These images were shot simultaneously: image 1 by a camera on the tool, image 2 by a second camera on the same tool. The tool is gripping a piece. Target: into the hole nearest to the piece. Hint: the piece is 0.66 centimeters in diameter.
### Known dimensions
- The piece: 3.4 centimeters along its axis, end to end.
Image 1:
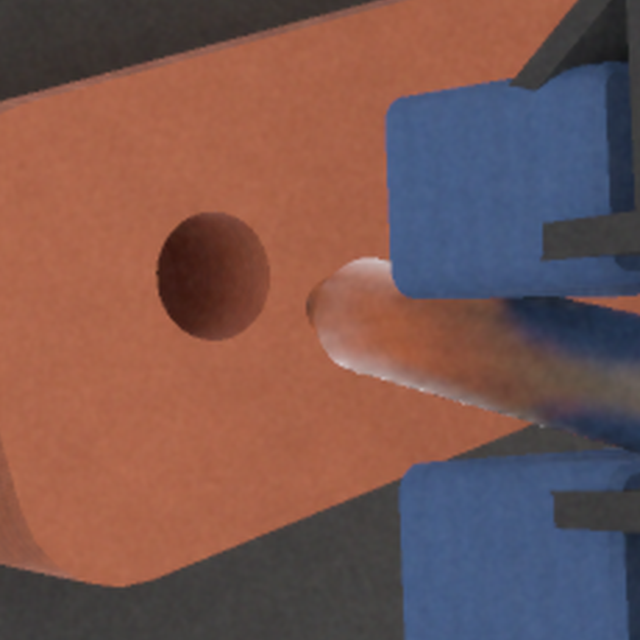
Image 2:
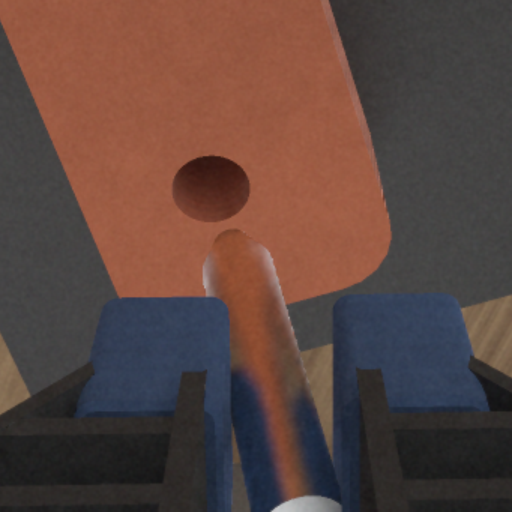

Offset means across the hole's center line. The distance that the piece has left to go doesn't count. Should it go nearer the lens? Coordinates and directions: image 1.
Yes
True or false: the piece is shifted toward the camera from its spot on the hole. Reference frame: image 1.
False
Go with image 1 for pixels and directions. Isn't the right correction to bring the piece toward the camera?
Yes
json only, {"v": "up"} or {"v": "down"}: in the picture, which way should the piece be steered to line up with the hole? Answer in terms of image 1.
{"v": "up"}
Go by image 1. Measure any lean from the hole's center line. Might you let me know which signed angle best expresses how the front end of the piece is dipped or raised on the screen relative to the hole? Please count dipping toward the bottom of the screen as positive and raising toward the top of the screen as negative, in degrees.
-8°
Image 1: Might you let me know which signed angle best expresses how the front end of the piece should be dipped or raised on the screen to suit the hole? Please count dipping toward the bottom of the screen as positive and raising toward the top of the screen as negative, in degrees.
+8°
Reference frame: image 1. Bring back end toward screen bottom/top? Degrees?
Toward screen top, 8°
